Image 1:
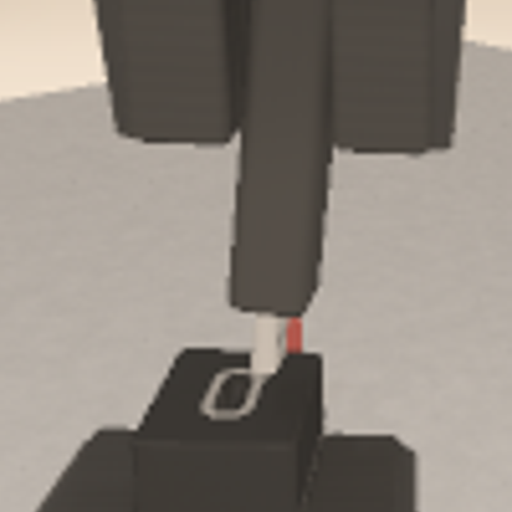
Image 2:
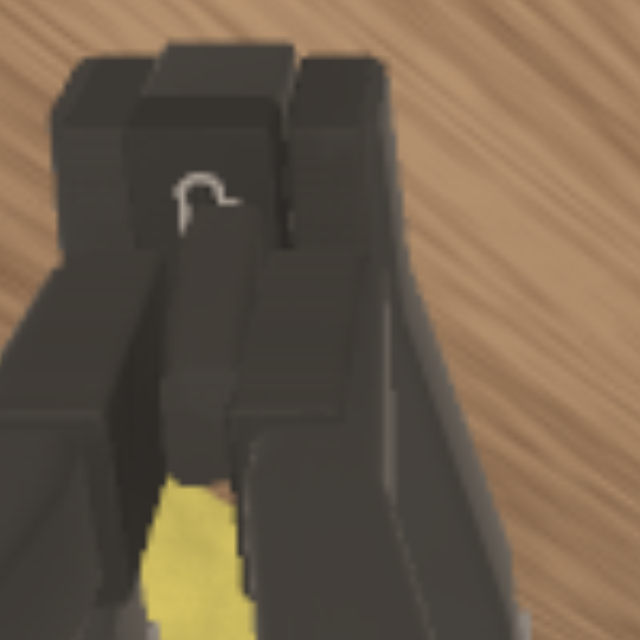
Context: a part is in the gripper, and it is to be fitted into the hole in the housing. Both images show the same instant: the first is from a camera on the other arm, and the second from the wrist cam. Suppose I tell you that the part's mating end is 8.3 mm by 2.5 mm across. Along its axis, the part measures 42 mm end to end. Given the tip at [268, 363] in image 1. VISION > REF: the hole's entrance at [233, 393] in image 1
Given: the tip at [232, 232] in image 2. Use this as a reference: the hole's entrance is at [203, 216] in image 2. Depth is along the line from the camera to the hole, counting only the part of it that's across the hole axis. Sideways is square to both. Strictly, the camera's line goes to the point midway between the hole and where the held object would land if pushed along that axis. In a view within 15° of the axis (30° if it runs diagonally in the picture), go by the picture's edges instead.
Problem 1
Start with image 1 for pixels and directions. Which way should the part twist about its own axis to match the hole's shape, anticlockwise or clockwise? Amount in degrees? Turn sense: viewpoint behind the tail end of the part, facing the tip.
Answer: 0°
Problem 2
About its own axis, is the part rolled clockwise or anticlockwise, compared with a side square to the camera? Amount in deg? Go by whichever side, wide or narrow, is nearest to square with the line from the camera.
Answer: Hard to tell from this view: somewhere between 29° clockwise and 0°. A closer look or another angle would help.
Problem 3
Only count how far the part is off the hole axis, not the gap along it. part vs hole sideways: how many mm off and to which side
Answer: 4 mm, right
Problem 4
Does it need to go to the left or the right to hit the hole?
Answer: left
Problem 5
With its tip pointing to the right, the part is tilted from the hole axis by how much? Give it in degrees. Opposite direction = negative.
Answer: -8
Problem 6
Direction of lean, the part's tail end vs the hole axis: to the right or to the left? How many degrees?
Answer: right, 8°
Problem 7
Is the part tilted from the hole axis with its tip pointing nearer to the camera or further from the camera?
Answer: nearer
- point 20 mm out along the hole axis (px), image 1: [221, 210]
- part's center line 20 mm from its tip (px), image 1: [285, 172]
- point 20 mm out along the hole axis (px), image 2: [167, 318]
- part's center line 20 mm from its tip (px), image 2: [220, 313]
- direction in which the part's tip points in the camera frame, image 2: [-0.19, -0.32, 0.93]
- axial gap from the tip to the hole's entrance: 4 mm
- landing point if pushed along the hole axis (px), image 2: [237, 216]
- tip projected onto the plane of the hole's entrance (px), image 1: [269, 393]
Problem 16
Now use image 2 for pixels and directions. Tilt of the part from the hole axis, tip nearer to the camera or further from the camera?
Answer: further
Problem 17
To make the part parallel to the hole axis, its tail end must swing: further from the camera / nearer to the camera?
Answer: further
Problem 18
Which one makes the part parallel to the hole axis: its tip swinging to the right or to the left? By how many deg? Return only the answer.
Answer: right, 3°
